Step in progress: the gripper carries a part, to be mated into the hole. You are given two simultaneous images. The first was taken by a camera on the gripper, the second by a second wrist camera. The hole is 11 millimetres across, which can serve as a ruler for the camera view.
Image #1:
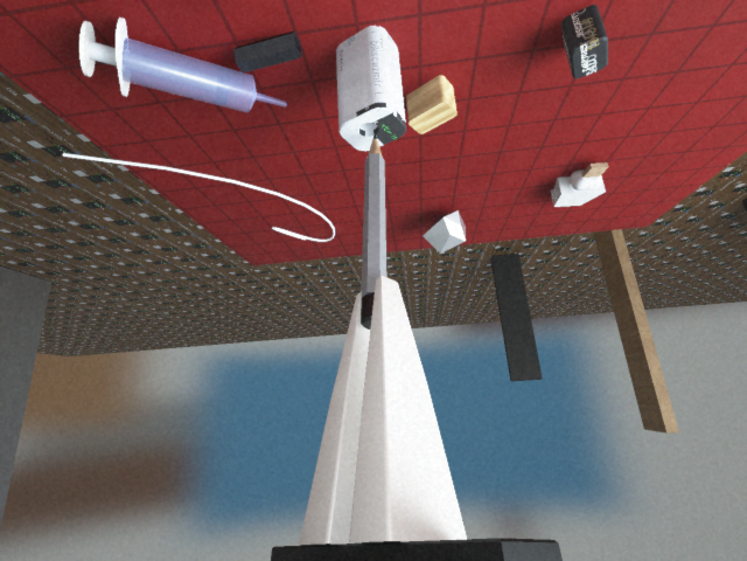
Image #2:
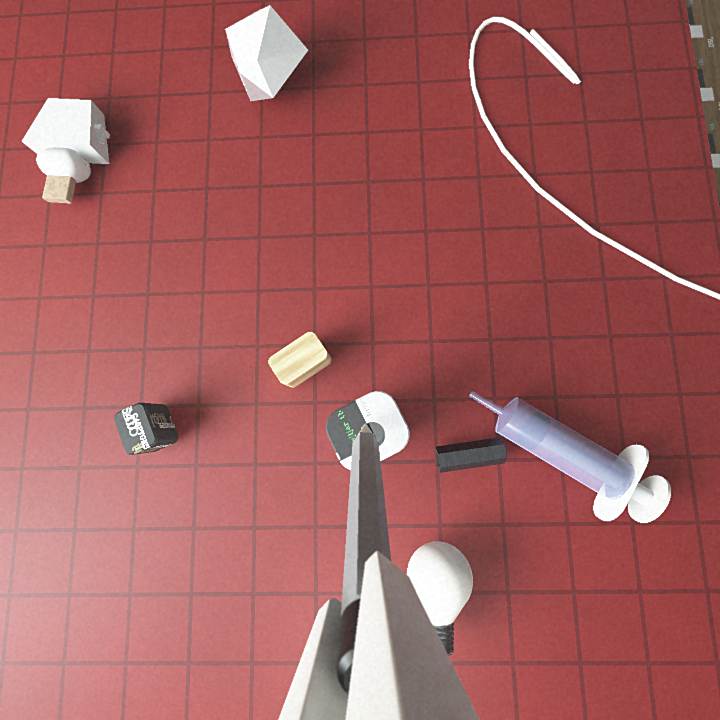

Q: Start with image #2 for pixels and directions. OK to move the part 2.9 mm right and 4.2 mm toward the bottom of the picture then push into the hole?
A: No. Swing the part's back end 18° toward the top of the picture, pivoting on its leading end. Then make that move, and guide it straight in.
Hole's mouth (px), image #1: [368, 129]
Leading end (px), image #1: [374, 135]
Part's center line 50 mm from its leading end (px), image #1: [374, 201]
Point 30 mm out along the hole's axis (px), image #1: [372, 180]
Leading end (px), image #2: [365, 424]
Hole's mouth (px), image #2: [372, 435]
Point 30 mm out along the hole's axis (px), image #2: [371, 437]
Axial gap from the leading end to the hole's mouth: 0.4 mm
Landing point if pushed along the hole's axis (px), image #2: [365, 424]
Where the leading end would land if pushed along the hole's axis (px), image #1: [374, 134]

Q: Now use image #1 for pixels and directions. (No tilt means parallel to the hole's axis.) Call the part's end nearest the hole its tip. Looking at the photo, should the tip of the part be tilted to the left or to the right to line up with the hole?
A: To the left.

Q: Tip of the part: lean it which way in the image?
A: Left

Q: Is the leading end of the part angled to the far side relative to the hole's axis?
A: Yes

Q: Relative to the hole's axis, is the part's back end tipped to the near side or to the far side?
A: Near side
